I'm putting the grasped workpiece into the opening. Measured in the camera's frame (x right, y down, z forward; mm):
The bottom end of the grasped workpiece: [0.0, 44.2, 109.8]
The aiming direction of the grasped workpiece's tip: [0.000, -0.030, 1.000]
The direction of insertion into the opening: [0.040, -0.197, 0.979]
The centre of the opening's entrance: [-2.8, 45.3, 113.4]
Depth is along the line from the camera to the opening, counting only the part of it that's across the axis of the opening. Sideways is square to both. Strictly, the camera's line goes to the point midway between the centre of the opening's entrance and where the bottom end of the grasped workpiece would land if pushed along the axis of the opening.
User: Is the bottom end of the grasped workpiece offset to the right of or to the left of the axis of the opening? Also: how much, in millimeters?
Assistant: 2.8 mm right

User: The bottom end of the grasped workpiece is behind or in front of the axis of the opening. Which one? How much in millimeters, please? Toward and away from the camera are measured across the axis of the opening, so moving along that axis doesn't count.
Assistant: 2.0 mm in front

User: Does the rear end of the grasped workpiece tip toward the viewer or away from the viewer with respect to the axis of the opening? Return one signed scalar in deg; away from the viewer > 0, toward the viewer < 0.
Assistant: -10

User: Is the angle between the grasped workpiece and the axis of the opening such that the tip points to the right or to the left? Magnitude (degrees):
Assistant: 1 deg left
